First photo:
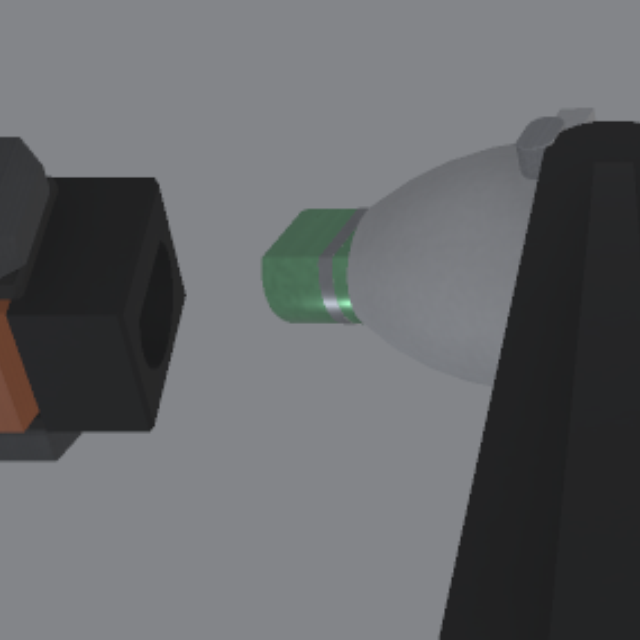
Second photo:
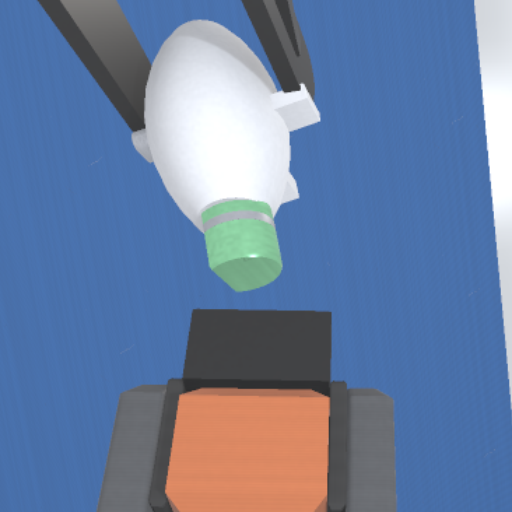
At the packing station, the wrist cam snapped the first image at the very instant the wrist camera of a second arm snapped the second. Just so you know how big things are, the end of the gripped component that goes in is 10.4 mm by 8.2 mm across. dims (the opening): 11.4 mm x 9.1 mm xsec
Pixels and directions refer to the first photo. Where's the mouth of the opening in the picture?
(156, 304)

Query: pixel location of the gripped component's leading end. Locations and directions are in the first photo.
(288, 262)

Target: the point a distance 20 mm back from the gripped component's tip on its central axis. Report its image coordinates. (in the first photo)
(504, 262)

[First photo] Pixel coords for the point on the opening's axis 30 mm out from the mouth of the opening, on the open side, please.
(499, 304)

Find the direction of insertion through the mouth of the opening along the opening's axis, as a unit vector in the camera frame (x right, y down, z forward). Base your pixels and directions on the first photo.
[-1.00, 0.00, -0.03]

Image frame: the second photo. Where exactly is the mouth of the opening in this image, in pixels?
(266, 345)

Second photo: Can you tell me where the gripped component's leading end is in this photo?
(244, 274)

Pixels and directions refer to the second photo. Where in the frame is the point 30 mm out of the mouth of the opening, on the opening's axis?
(280, 168)

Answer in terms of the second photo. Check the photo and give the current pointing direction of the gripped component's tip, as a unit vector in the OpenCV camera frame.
[0.21, 0.89, -0.41]

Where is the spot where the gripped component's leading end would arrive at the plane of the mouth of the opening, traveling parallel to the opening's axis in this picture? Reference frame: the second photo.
(235, 351)

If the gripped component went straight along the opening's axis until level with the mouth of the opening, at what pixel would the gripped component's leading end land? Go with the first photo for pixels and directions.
(152, 262)

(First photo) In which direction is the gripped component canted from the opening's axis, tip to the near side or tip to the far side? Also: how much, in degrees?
far side, 17 degrees

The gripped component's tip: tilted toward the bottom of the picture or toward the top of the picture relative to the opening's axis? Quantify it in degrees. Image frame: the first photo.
0 degrees

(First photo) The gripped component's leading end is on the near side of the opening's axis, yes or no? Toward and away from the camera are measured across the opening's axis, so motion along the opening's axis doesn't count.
yes

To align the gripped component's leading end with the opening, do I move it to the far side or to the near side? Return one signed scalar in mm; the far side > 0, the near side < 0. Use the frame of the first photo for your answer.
1.9

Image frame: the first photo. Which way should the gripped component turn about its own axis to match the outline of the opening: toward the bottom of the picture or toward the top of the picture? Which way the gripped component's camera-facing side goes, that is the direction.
down

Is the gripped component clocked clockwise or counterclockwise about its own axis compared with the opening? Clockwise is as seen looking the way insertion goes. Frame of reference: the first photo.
clockwise

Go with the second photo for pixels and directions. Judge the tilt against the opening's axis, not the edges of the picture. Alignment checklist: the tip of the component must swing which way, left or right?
left
